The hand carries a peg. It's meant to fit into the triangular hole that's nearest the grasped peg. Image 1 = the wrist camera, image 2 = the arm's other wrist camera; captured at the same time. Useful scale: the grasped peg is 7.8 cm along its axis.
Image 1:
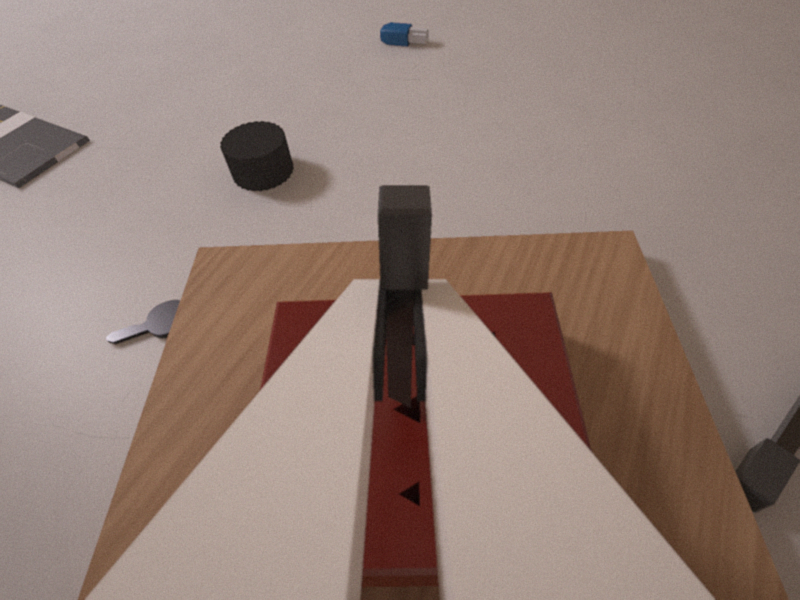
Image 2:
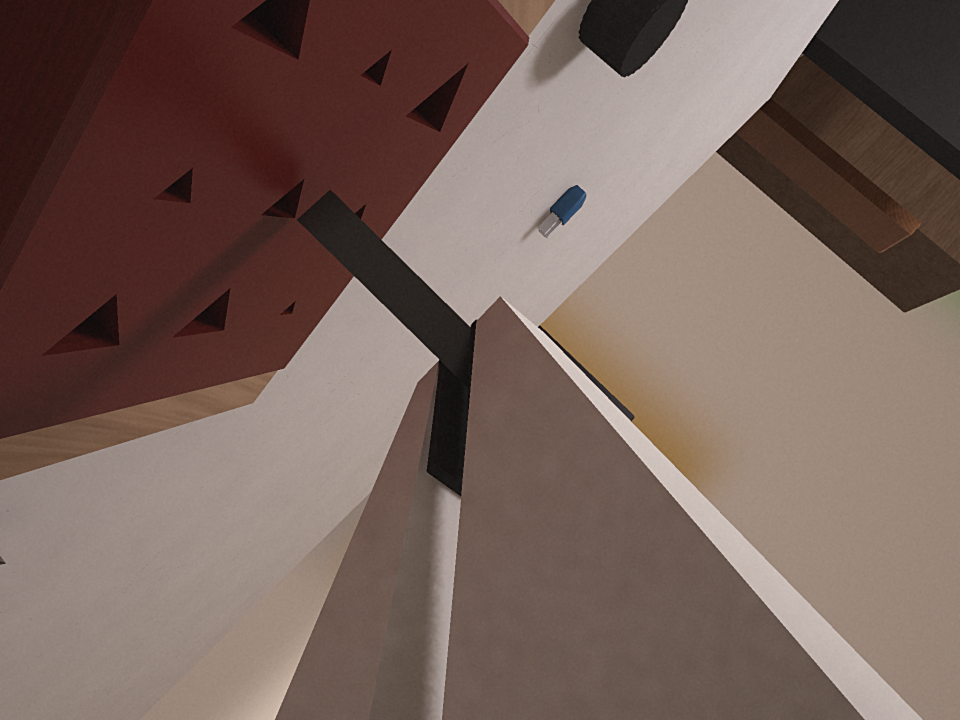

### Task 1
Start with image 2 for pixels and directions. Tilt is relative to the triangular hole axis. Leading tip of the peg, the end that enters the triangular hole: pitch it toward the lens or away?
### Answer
Away

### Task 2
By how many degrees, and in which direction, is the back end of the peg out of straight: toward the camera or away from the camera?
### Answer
9°, away from the camera

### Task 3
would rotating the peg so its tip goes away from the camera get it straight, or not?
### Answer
yes

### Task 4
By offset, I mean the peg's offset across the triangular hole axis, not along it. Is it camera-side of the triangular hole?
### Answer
No.

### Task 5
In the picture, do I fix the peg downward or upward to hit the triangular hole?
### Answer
Fix it downward in the picture.
